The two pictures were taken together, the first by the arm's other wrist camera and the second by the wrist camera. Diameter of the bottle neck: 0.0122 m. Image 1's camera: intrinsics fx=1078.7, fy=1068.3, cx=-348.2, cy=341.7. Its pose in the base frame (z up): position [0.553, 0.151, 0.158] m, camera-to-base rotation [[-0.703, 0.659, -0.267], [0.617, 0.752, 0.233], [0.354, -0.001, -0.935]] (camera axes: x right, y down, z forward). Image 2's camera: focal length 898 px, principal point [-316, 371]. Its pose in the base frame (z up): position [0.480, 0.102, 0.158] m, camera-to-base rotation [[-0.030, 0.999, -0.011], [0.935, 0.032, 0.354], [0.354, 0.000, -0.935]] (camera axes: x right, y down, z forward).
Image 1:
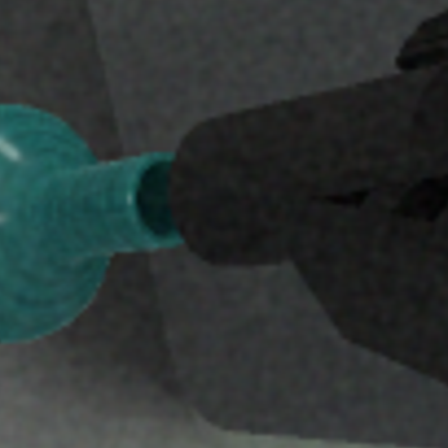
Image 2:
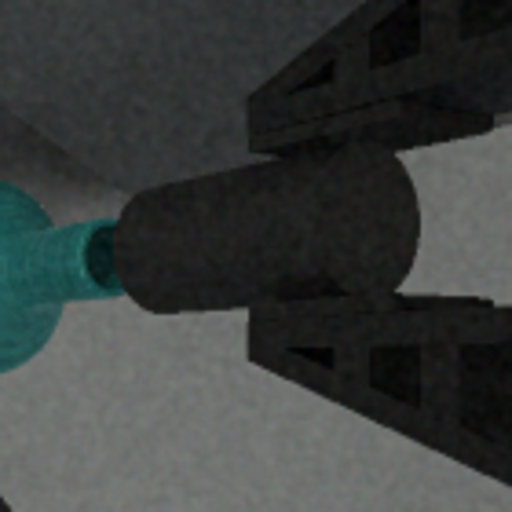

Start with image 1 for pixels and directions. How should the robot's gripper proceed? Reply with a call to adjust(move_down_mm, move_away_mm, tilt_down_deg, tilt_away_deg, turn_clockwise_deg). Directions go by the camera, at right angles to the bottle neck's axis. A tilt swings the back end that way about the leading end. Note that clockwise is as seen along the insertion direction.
adjust(-0.2, -0.2, 0, 0, 0)
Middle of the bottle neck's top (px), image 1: [167, 199]
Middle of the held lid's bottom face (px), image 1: [224, 192]
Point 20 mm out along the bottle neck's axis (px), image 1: [316, 176]
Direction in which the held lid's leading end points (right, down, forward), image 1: [-0.35, 0.00, 0.94]
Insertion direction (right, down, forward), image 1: [-0.35, 0.00, 0.94]
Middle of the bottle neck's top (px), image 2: [111, 257]
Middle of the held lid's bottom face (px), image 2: [159, 251]
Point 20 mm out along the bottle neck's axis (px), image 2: [235, 239]
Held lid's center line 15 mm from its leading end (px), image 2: [260, 236]
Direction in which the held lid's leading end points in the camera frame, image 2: [-0.35, 0.00, 0.94]
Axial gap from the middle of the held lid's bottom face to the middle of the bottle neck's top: 0.83 cm
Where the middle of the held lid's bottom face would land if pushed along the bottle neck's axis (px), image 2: [113, 257]
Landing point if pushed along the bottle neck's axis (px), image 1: [168, 201]
